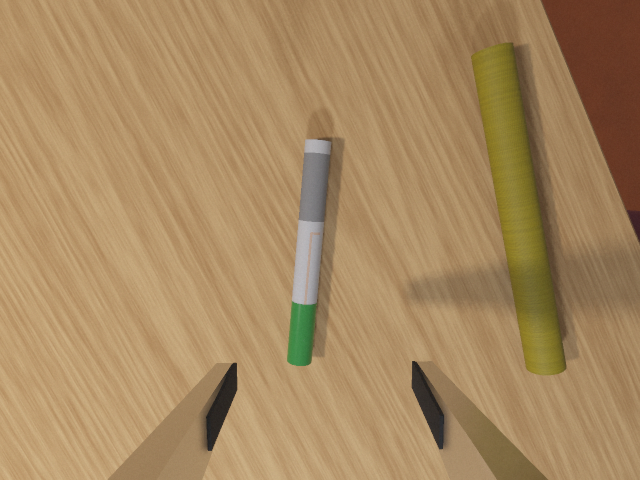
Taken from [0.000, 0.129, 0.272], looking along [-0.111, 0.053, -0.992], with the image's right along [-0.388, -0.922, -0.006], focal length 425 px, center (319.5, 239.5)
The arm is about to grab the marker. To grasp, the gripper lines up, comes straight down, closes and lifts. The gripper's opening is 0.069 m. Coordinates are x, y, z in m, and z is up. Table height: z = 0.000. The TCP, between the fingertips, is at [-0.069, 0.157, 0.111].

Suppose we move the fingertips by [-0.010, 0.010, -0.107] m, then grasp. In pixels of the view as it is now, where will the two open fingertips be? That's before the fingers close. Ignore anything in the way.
[262, 322] and [368, 321]

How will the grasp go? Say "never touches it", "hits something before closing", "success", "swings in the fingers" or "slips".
success
